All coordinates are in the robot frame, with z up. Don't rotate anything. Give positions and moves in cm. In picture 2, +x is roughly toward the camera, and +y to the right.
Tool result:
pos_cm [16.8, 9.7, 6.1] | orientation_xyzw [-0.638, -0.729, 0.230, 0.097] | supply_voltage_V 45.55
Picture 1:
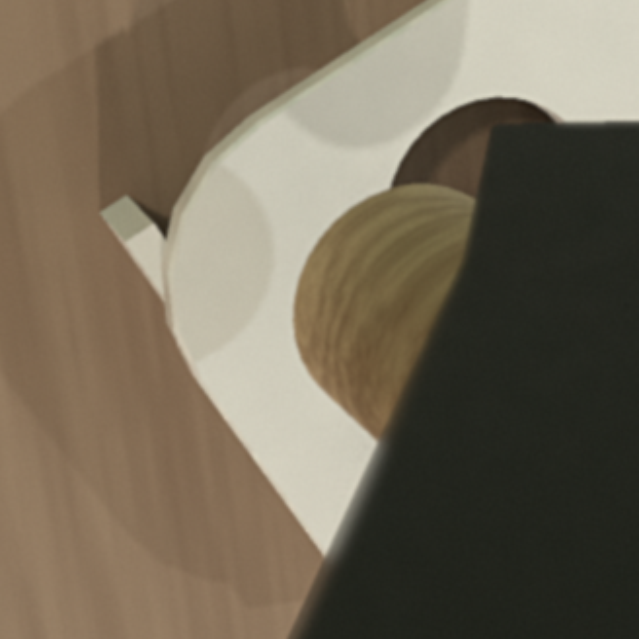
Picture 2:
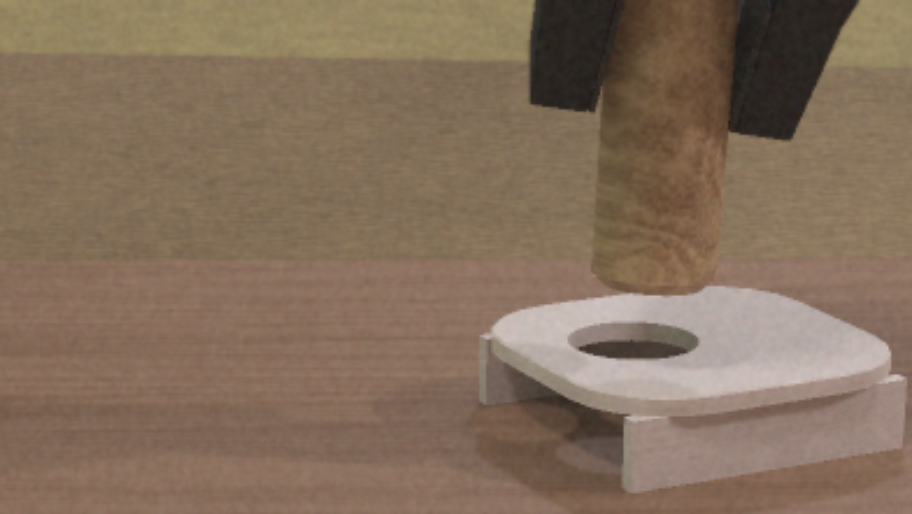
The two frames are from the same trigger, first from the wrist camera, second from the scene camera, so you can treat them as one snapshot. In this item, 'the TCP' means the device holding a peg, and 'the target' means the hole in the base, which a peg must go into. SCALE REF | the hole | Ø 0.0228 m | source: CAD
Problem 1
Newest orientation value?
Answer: [-0.638, -0.729, 0.230, 0.097]
